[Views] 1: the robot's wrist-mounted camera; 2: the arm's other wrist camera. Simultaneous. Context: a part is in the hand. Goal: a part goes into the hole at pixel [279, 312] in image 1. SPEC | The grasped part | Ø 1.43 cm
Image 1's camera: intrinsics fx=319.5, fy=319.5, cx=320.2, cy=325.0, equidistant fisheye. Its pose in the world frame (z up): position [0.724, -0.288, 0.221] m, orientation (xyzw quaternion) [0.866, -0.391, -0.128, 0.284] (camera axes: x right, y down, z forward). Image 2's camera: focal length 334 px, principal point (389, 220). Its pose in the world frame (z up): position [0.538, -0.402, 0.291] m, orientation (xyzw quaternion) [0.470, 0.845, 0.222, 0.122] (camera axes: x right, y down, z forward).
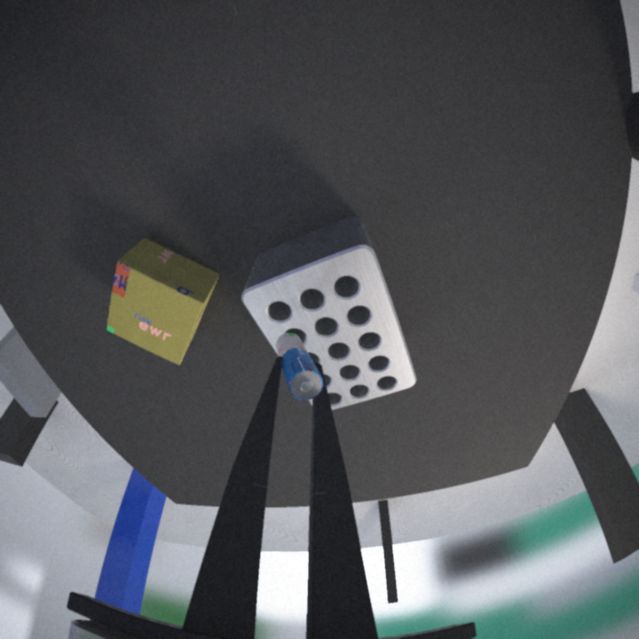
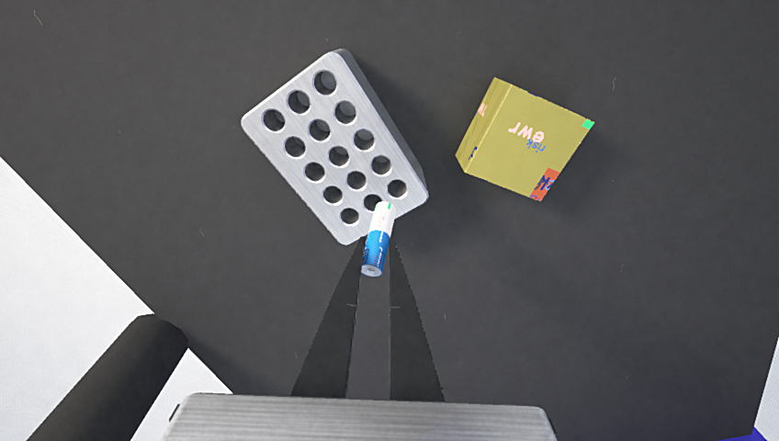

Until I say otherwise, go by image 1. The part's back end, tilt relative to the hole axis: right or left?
Right
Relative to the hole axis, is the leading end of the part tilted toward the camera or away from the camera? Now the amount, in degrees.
Away, 22°
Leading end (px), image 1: (288, 344)
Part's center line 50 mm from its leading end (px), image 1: (306, 385)
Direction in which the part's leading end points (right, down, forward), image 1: [-0.24, -0.27, 0.93]
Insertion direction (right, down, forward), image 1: [0.00, -0.59, 0.81]
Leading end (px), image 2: (385, 208)
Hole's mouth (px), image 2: (397, 189)
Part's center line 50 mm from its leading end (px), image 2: (370, 270)
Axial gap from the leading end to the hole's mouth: 30.6 mm
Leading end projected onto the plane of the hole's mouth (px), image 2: (386, 190)
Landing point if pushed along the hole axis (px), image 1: (292, 313)
